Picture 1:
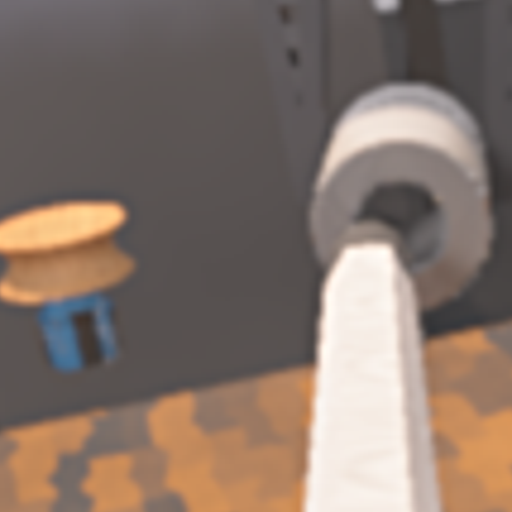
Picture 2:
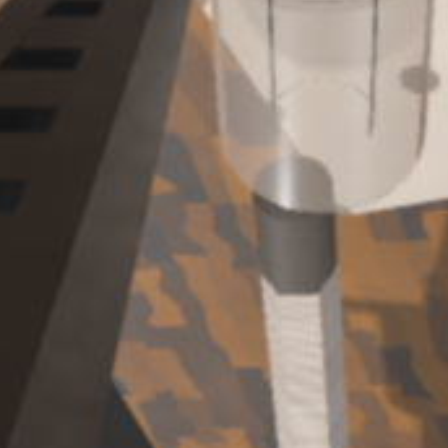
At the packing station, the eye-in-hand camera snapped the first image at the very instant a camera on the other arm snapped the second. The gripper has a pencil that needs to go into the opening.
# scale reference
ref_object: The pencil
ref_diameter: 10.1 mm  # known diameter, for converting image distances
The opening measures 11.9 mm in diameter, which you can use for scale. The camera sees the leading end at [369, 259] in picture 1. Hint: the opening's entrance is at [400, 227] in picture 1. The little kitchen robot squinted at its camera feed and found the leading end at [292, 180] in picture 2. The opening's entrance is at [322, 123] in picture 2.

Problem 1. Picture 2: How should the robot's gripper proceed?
Swing the pencil's tail end 3 degrees left and 4 degrees farther from the camera, pivoting on its leading end. Shift the pencil 3.7 mm right and 1.4 mm closer to the camera. Then push it straight in.
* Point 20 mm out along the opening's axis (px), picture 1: [396, 268]
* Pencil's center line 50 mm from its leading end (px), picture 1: [370, 357]
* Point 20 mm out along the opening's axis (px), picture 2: [322, 236]
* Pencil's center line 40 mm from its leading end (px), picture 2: [309, 393]
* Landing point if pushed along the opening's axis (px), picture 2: [290, 114]
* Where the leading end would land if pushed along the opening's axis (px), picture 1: [372, 237]
